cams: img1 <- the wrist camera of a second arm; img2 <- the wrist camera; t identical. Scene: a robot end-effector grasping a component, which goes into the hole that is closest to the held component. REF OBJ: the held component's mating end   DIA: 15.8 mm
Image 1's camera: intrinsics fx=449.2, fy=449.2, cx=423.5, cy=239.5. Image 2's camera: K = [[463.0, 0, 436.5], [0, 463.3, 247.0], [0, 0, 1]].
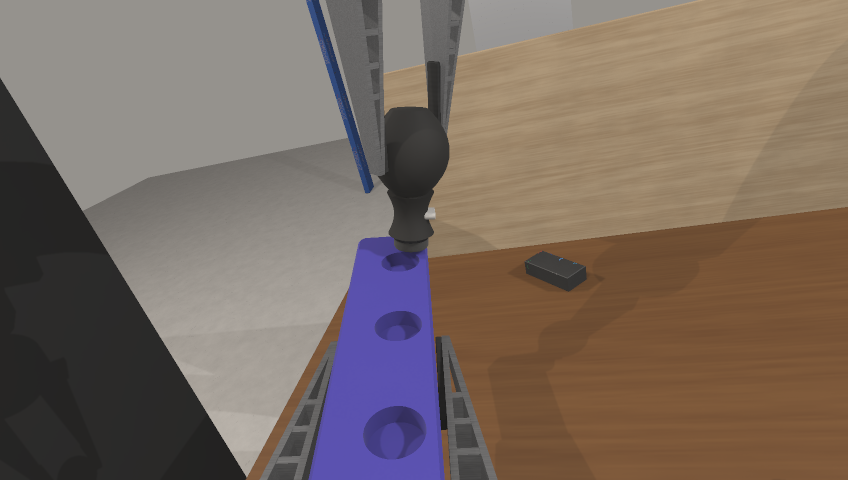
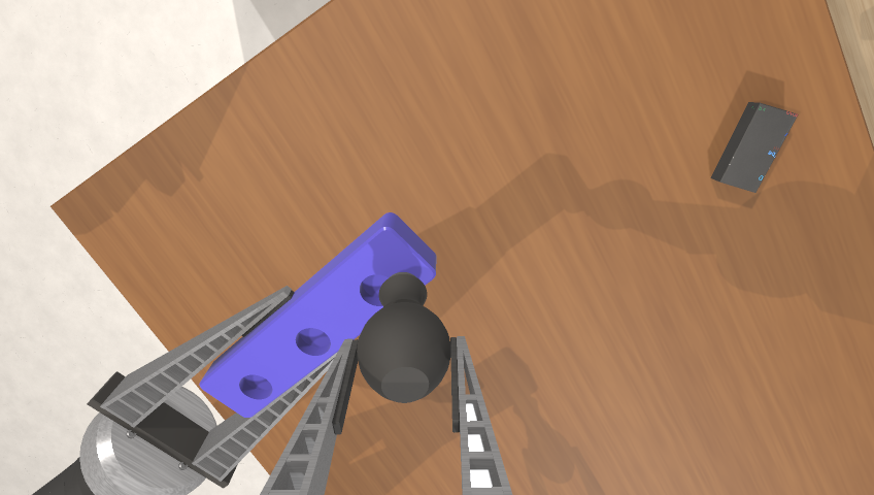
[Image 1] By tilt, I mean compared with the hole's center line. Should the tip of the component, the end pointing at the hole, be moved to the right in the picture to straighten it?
Yes

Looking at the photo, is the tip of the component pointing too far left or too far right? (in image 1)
It's pointing too far left.

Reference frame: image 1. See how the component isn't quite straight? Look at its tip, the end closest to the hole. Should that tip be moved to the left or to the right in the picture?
Right

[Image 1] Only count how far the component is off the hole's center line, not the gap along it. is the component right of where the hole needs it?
yes

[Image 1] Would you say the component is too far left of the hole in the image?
No

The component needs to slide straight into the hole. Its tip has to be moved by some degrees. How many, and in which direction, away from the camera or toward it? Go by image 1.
4 degrees, away from the camera.

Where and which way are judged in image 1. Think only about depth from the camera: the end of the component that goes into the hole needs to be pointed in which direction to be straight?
Away from the camera

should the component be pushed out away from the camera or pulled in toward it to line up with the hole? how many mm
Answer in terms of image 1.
pulled in toward the camera, 10.4 mm

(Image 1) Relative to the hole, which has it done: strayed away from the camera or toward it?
away

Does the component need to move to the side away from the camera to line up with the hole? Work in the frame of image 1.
No
